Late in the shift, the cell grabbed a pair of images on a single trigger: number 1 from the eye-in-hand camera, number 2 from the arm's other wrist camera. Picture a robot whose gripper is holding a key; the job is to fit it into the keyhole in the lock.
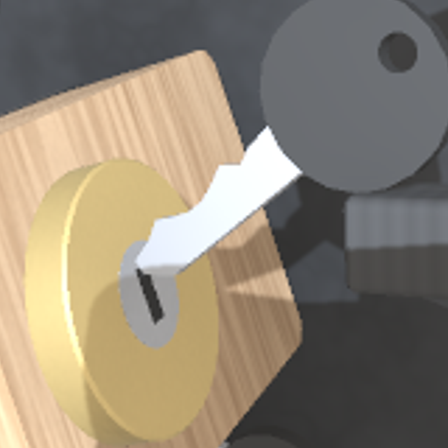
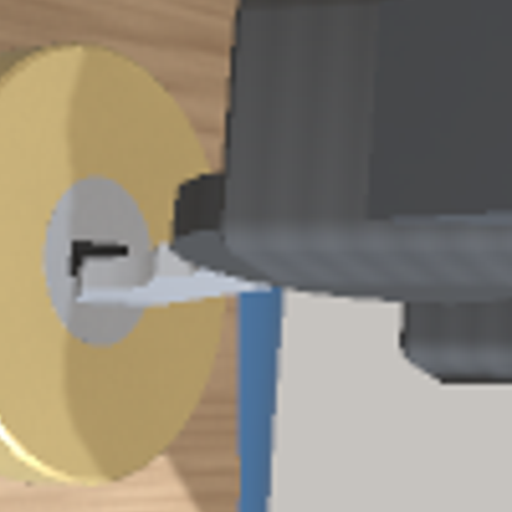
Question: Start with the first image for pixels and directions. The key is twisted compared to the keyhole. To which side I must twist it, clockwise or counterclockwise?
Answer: Counterclockwise
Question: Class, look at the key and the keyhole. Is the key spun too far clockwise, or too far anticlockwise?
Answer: clockwise
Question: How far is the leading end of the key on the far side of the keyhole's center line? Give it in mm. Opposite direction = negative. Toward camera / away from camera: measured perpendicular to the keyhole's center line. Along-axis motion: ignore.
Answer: -3.0
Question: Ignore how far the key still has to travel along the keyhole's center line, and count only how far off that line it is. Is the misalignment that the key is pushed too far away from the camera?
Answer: No
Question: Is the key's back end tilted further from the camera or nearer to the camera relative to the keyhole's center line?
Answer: nearer
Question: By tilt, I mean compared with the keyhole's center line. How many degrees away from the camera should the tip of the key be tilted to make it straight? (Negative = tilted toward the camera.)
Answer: -4°
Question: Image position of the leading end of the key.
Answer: [144, 265]
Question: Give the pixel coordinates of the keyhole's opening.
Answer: [149, 293]
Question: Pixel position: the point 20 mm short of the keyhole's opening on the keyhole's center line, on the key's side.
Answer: [308, 260]
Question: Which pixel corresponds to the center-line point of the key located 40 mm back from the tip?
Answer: [417, 40]
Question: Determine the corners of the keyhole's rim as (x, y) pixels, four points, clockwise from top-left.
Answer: [135, 270], [145, 261], [164, 316], [153, 325]
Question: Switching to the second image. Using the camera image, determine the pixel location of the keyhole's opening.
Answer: [99, 261]
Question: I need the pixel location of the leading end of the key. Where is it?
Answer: [86, 287]
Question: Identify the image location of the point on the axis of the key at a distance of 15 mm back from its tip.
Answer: [196, 267]
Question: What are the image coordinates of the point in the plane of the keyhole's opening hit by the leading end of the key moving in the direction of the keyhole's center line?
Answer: [65, 288]
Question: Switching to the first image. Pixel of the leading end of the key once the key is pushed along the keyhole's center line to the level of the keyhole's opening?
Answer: [130, 268]
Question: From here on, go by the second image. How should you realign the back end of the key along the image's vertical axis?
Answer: Tilt it down
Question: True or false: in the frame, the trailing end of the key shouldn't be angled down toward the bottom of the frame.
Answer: False
